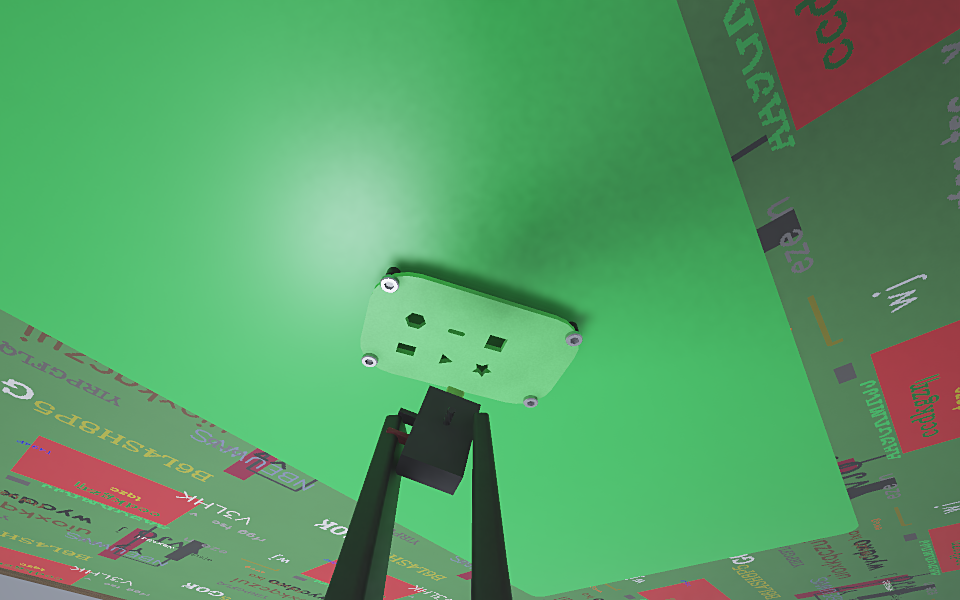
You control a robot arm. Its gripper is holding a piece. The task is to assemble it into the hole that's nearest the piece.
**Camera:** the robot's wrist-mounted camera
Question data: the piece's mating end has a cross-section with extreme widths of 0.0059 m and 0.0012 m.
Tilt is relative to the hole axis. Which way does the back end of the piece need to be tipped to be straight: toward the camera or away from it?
The back end needs to be tipped away from the camera.
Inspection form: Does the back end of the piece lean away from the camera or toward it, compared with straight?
The back end leans 3° toward the camera.
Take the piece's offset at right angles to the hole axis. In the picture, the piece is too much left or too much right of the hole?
Too much right
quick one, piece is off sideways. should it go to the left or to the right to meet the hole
to the left
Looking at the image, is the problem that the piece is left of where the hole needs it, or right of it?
It's right of it.
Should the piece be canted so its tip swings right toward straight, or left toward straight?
Left
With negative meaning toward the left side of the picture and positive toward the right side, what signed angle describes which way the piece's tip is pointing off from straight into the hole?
+10°
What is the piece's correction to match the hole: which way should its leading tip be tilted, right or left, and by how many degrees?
Left, 10 degrees
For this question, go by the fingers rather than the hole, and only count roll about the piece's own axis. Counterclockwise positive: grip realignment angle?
+20°
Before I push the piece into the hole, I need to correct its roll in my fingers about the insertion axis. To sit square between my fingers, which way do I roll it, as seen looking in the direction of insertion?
Counterclockwise
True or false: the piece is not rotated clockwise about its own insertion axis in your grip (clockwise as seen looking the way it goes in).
False
